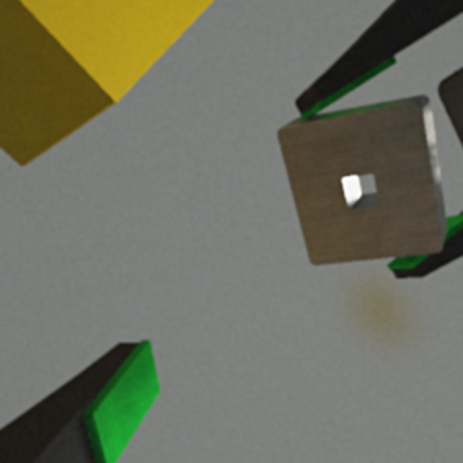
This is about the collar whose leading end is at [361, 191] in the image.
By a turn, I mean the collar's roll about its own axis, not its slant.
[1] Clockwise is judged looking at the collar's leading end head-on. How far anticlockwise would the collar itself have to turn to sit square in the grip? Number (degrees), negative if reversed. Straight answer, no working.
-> 19

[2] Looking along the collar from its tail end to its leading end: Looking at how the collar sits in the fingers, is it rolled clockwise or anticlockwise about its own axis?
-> Anticlockwise

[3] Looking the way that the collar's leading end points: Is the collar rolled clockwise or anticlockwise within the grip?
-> Anticlockwise
